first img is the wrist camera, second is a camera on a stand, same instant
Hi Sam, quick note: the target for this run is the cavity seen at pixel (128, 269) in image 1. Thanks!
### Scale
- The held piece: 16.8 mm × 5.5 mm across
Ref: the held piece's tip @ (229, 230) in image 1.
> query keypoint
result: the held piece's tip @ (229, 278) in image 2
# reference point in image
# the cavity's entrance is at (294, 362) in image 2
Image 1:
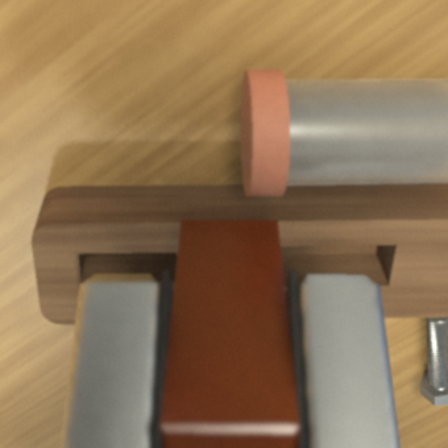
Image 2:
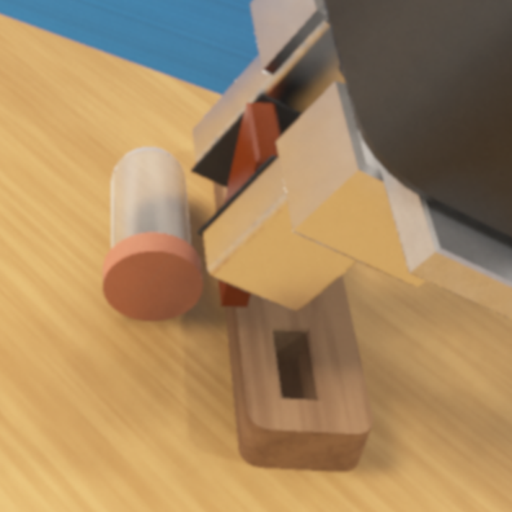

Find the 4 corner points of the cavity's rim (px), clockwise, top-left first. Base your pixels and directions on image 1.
(77, 255), (177, 253), (177, 283), (80, 285)
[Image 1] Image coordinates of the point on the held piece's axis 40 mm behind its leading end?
(229, 430)
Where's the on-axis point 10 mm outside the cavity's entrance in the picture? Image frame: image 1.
(125, 306)
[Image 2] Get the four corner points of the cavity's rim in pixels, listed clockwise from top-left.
(272, 328), (307, 329), (318, 398), (281, 396)
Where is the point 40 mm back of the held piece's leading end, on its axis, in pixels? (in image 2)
(264, 137)
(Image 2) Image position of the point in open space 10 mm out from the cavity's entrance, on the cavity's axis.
(303, 329)
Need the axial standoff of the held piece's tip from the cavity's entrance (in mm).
5 mm
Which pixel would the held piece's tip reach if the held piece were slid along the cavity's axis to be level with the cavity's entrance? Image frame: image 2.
(226, 295)
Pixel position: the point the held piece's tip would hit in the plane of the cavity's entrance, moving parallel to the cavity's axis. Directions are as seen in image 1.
(227, 214)
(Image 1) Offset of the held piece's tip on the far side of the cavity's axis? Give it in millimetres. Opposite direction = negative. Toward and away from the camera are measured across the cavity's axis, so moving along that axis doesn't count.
-13
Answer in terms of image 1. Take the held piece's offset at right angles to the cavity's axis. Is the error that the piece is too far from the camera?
No
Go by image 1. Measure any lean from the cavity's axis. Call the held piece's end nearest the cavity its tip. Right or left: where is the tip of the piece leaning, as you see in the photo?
right
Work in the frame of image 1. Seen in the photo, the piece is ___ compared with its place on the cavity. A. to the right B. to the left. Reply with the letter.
A
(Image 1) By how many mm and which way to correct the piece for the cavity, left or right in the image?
18 mm left
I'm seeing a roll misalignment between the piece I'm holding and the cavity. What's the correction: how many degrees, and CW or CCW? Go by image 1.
2° CW
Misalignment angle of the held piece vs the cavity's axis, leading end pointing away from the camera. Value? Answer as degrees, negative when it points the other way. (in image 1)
-1
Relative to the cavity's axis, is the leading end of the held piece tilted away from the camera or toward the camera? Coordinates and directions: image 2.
Away
